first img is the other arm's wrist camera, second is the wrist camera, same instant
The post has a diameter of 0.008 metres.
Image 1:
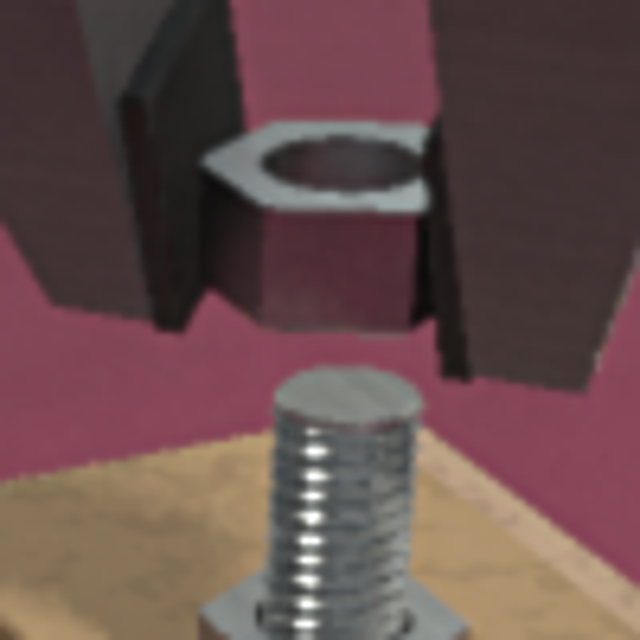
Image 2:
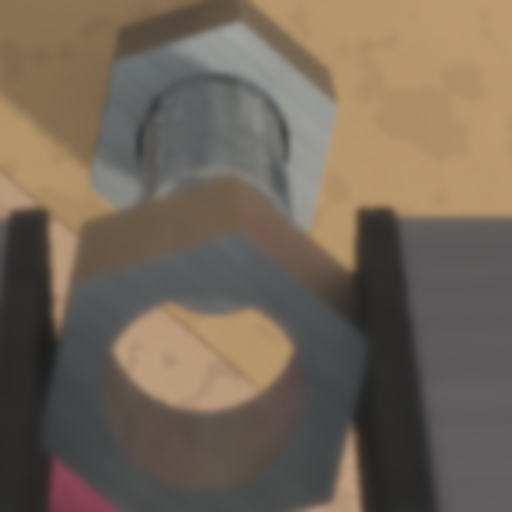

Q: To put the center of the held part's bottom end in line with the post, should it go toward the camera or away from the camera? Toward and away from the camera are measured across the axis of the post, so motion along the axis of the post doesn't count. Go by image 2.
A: toward
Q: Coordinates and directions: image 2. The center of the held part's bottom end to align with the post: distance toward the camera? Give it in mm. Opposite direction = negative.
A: +1.0
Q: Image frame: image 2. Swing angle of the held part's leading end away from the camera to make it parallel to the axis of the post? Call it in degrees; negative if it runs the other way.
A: 0
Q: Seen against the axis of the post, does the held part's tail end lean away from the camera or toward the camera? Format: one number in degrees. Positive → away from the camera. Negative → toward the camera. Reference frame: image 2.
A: 0
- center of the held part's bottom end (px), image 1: [337, 287]
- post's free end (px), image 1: [348, 393]
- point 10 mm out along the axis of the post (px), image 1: [359, 217]
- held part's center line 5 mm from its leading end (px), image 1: [342, 197]
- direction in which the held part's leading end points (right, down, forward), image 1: [0.04, 0.87, 0.49]
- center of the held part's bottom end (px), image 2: [203, 321]
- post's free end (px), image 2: [215, 244]
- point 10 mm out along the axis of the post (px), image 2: [217, 337]
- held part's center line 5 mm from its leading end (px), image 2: [203, 373]
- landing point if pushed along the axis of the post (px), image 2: [202, 264]
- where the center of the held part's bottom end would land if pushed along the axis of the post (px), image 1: [330, 399]
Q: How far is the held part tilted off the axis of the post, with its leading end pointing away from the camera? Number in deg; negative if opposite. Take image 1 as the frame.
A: 0
